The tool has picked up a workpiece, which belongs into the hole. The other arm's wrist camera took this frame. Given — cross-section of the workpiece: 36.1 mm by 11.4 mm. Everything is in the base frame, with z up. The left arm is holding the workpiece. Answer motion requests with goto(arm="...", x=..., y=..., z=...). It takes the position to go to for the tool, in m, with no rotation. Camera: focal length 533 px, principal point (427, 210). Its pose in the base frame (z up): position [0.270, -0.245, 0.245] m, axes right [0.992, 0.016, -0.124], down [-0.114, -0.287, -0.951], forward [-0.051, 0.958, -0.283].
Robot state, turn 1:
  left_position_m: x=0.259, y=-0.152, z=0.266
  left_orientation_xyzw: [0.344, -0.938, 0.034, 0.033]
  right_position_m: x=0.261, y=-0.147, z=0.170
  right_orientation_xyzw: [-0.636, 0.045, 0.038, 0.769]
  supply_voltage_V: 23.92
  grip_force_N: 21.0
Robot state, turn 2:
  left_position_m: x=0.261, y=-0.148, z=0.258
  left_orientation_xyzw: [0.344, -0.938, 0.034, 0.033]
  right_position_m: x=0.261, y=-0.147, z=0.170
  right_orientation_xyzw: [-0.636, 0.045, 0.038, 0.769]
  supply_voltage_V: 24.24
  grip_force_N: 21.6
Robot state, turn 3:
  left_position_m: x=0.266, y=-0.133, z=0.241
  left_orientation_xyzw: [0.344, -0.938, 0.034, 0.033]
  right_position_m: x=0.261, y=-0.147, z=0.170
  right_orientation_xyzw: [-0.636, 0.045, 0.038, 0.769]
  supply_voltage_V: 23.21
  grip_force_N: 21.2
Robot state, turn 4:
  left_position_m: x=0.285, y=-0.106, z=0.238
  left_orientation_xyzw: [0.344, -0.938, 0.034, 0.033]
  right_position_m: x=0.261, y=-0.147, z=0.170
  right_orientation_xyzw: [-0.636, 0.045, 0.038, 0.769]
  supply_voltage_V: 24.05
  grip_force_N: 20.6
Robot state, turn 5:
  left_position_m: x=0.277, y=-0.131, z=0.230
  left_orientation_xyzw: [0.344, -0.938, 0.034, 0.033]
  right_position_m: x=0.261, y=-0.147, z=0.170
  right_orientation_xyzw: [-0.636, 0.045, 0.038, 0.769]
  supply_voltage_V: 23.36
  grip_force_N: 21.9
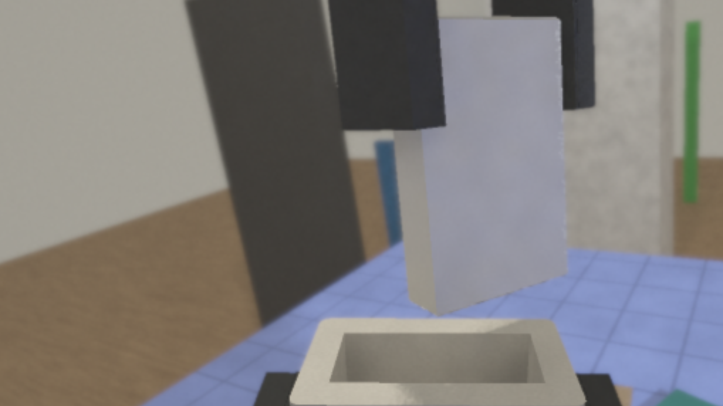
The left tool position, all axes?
x=0.277, y=-0.131, z=0.230
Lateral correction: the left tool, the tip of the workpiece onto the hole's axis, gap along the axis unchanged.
goto(arm="left", x=0.265, y=-0.140, z=0.231)
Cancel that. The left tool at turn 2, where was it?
x=0.261, y=-0.148, z=0.258
